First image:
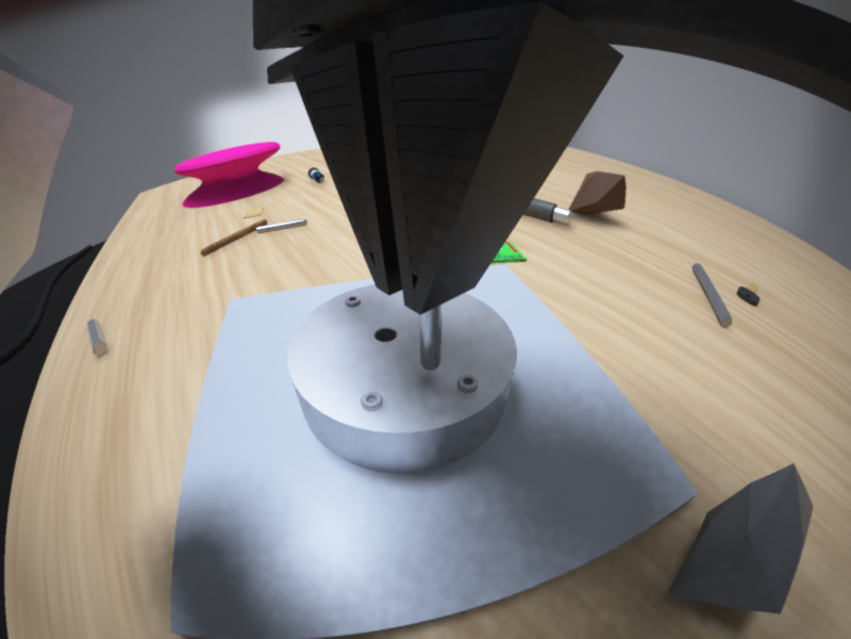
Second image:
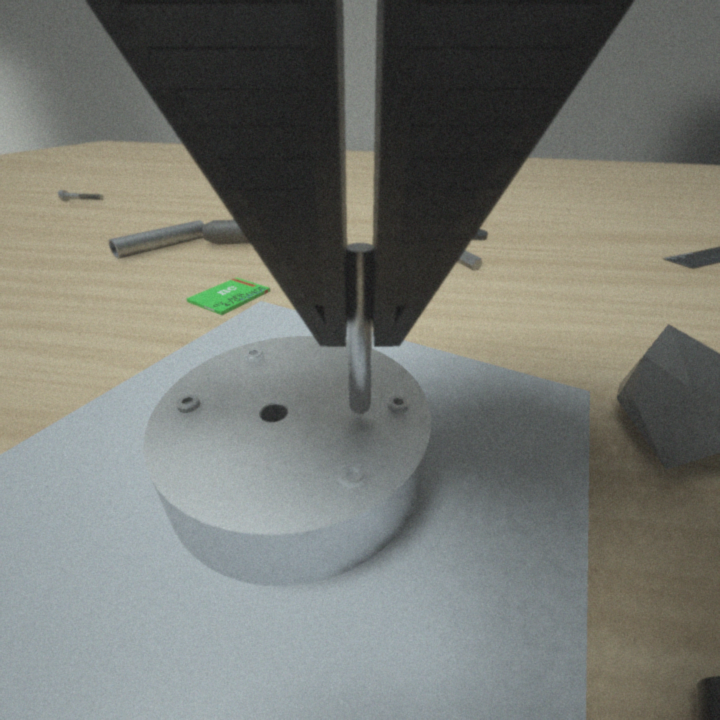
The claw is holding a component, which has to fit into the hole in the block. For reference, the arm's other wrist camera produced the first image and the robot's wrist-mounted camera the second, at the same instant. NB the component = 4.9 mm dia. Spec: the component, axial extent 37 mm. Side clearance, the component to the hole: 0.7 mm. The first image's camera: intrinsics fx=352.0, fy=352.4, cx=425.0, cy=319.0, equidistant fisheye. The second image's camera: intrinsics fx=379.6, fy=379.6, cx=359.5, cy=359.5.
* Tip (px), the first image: (430, 368)
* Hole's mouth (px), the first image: (385, 334)
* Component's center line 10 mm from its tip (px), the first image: (430, 335)
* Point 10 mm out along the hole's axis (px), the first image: (383, 304)
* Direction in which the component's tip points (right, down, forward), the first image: [0.00, 0.82, 0.57]
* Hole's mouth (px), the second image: (273, 412)
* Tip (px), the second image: (360, 411)
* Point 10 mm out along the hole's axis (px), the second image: (268, 377)
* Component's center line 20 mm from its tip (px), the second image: (360, 334)
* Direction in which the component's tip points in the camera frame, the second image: [0.00, 0.82, 0.57]
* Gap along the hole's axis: 1.9 mm
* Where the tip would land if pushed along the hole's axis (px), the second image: (359, 417)
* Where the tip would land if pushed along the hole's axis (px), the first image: (430, 373)
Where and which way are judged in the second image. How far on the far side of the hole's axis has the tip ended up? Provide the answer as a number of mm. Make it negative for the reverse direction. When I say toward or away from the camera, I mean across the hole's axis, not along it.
-3.8
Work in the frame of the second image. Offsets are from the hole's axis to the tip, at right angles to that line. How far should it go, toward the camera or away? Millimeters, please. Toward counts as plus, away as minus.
-3.8 mm
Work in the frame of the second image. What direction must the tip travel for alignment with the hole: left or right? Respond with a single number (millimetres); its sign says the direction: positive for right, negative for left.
-19.4
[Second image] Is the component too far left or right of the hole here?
right
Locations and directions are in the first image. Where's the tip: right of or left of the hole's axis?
Right
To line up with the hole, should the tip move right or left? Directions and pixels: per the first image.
Left
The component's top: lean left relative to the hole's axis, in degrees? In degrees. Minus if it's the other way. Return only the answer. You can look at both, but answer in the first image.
1
